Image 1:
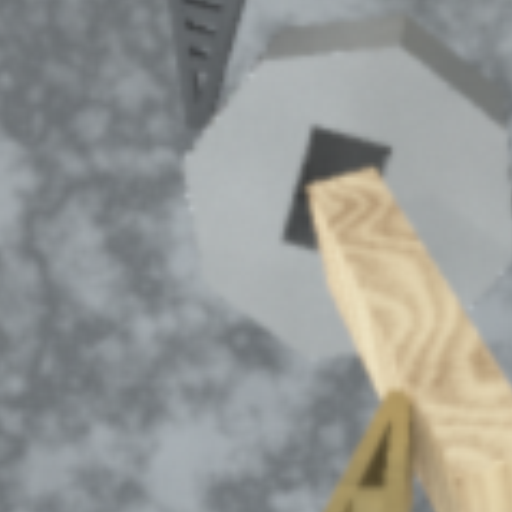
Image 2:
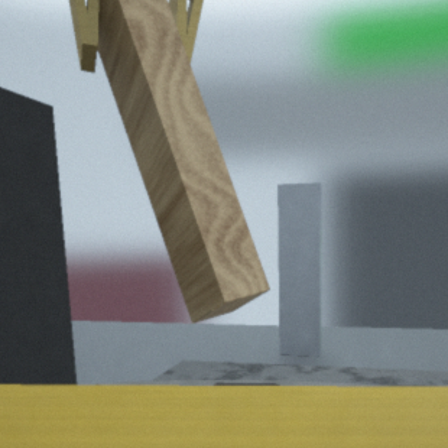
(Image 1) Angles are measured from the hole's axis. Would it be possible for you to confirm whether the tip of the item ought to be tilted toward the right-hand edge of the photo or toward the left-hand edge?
It ought to be tilted toward the right-hand edge.
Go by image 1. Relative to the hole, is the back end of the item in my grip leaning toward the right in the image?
Yes
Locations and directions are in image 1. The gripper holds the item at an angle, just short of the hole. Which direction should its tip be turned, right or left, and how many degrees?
Right, 19.7 degrees
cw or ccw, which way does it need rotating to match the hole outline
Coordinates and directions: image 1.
cw
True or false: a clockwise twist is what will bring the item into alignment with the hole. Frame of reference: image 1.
True
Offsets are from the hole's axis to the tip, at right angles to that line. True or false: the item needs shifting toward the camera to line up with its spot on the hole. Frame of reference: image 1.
False
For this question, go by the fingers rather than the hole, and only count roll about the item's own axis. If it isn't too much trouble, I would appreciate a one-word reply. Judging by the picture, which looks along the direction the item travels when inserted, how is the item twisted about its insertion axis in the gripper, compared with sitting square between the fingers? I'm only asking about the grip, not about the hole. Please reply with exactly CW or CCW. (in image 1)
CCW
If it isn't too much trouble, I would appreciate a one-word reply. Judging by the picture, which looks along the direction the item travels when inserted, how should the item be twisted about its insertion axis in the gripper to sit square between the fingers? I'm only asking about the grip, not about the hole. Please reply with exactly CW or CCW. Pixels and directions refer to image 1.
CW
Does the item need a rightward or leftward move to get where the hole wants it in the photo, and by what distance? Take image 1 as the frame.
Leftward, 3.8 mm
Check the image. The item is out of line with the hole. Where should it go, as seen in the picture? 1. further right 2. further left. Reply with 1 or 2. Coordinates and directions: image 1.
2
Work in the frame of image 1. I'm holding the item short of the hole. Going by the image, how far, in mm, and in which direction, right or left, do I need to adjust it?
3.8 mm, left
